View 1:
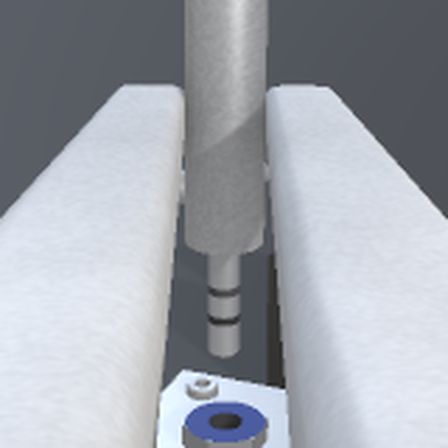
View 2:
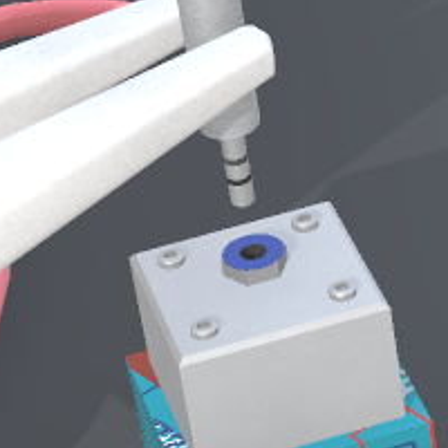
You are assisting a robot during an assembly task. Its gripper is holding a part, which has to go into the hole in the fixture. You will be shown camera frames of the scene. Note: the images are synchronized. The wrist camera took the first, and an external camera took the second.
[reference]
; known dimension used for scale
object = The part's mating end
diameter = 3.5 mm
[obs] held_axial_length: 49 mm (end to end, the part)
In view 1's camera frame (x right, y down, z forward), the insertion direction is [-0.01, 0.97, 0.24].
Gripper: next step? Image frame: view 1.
It's lined up and straight, so slide it straight in.
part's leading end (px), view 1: (223, 353)
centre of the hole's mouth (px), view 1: (225, 421)
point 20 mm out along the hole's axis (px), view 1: (226, 262)
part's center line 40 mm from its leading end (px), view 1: (226, 15)
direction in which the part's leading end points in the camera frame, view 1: [-0.01, 0.97, 0.24]
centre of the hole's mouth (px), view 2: (253, 252)
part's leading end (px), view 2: (243, 203)
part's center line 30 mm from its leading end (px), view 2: (213, 27)
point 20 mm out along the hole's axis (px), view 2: (233, 139)
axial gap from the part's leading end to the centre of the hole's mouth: 8.7 mm
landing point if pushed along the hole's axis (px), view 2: (251, 251)
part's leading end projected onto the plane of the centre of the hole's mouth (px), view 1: (223, 421)

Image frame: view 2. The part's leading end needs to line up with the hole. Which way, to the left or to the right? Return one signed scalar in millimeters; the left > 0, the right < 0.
-0.2
